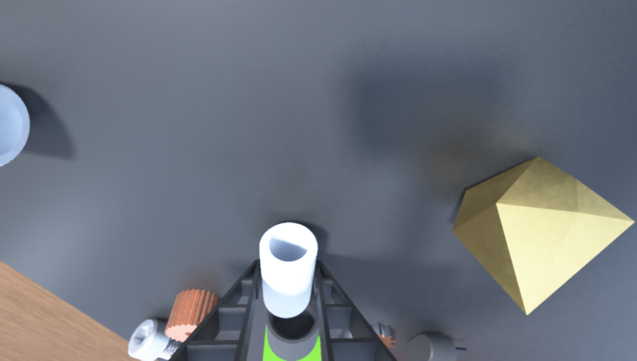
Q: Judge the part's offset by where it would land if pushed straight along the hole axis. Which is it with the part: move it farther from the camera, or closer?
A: Move it closer to the camera, 2.9 mm.
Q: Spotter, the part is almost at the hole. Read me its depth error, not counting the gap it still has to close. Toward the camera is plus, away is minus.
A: -2.9 mm
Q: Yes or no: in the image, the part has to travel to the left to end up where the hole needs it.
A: No
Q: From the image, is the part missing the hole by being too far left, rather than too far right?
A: Yes
